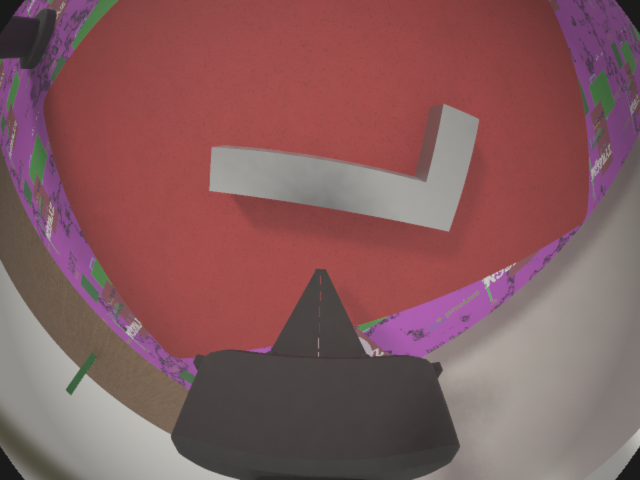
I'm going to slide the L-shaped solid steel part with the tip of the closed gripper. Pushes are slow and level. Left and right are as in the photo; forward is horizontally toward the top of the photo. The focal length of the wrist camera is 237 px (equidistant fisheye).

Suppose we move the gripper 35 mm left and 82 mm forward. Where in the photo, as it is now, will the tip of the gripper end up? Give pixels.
(263, 155)

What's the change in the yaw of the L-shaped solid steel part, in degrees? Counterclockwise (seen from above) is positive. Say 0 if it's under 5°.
-17

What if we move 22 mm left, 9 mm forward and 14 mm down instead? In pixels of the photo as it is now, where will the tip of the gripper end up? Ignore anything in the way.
(291, 254)
